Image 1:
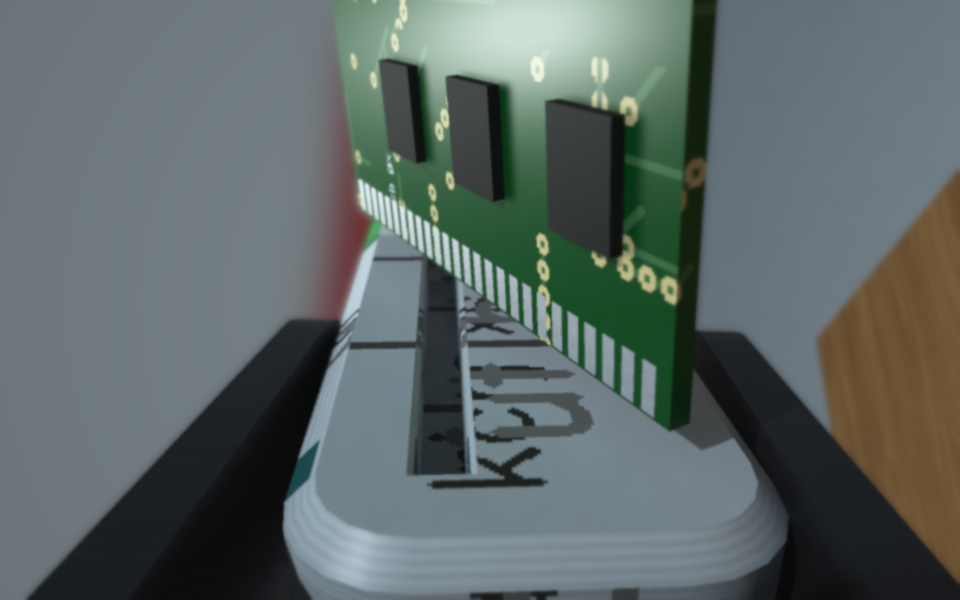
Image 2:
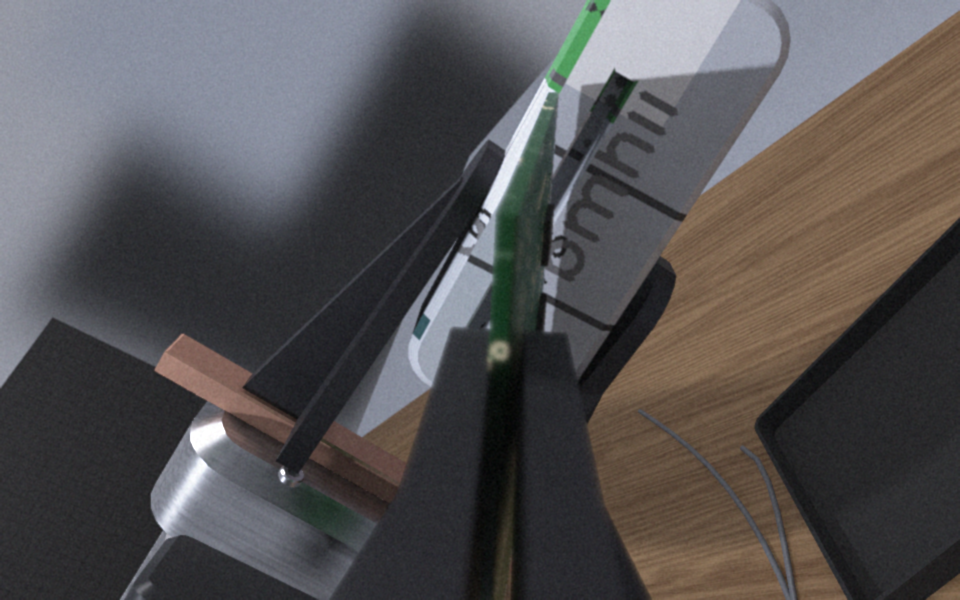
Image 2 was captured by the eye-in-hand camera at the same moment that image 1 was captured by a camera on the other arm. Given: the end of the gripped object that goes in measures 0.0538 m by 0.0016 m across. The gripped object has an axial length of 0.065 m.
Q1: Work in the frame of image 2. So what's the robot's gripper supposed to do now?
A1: Swing the gripped object's rear end 5° right, pivoting on its leading end. Turn it 25° clockwise, as seen from its rear end. Shift the gripped object 4.3 mm to the near side. Then guide it straight in.

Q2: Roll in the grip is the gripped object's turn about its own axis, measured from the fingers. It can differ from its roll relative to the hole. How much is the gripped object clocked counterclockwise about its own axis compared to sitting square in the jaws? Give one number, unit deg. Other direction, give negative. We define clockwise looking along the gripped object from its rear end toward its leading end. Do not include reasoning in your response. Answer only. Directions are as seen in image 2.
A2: -1

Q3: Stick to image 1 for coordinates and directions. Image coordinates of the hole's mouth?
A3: (441, 301)

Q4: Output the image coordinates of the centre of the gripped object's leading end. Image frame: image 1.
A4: (472, 283)

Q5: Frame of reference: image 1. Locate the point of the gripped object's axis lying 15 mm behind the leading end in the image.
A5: (460, 113)

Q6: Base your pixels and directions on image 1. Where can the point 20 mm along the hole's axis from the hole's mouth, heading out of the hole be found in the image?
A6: (438, 81)

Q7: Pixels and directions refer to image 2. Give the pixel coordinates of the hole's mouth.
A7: (535, 230)

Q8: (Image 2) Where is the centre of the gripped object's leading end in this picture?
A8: (540, 260)

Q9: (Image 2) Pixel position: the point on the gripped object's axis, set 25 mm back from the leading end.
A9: (528, 323)

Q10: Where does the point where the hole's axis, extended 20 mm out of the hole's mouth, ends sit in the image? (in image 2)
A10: (538, 270)

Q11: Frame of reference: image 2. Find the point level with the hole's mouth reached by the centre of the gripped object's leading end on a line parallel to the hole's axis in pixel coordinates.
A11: (540, 254)

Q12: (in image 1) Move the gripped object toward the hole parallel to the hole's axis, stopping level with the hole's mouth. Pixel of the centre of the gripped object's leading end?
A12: (472, 315)
